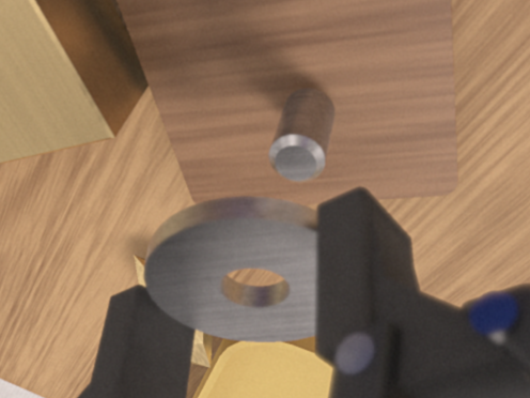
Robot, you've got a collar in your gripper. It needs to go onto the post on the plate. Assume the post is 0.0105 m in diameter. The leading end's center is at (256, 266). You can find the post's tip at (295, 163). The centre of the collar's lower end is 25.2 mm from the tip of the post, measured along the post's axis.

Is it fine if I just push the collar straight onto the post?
No. Swing the collar's rear end 9° left and 8° closer to the camera, pivoting on its leading end. Shift the collar 1.7 mm right and 2.8 mm closer to the camera. Then guide it straight on.
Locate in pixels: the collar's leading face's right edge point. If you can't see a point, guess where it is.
(360, 281)
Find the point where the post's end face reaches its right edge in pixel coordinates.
(316, 169)
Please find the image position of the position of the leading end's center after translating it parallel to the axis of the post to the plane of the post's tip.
(283, 172)
